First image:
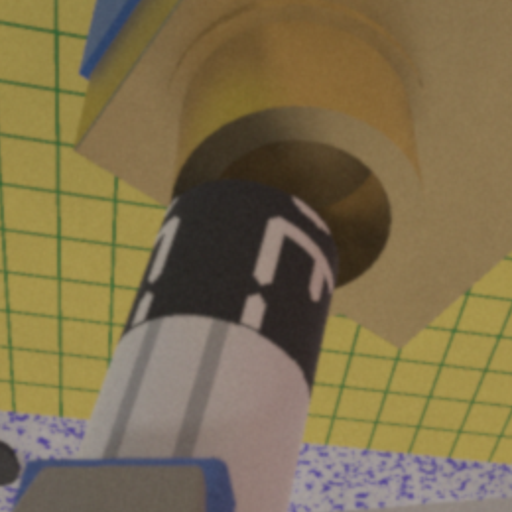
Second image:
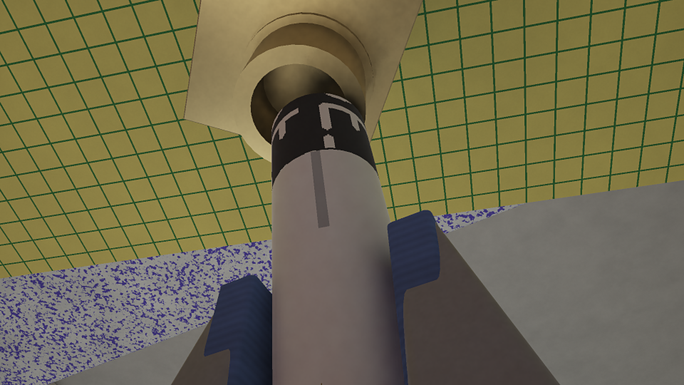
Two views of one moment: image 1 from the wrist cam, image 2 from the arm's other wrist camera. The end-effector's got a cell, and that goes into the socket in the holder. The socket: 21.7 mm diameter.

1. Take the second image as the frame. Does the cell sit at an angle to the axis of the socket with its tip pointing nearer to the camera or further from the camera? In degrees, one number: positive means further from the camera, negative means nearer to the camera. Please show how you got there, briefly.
Tip at (318,134)
50 mm back along its center line: (343,318)
If it were straight, that would be at (293,287)
The difference has a component of 25.7 px further from the camera
At about 5.09 px/mm, that's 25.7 / 5.09 = 5.0 mm
Its back end leans asin(5.0 / 50) = 6° that way, so its tip points nearer to the camera
Final answer: -6
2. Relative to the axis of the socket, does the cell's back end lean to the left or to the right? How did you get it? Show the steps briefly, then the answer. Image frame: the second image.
Tip at (318,134)
50 mm back along its center line: (343,318)
If it were straight, that would be at (293,287)
The difference has a component of 57.6 px to the right
At about 6.88 px/mm, that's 57.6 / 6.88 = 8.4 mm
Its back end leans asin(8.4 / 50) = 10° that way, so its tip points to the left
Final answer: Right
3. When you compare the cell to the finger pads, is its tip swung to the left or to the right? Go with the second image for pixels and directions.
Left
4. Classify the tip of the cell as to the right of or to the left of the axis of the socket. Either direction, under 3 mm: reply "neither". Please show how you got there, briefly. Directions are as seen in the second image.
Tip at (318,134), socket at (299,111)
Gap along the axis ≈ 2.0 mm
Pushed straight in, it lands at (319,130)
Its miss has a component of 23.6 px to the right
Scale that way ≈ 4.46 px/mm
Offset = 23.6 / 4.46 = 5.3 mm
Final answer: Right
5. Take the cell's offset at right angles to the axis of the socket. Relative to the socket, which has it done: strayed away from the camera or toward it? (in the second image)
away
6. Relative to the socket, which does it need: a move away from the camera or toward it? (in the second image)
toward
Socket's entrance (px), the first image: (299,223)
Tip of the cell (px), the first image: (250,250)
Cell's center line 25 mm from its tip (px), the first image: (203,415)
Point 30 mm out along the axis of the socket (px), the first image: (302,408)
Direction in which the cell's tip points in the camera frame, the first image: [0.13, -0.81, 0.57]
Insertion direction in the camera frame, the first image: [-0.05, -0.77, 0.64]
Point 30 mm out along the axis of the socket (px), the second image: (281,179)
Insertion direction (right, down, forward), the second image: [0.03, -0.53, 0.85]
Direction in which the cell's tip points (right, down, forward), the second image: [-0.11, -0.64, 0.76]
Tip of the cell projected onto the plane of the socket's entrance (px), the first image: (250,240)
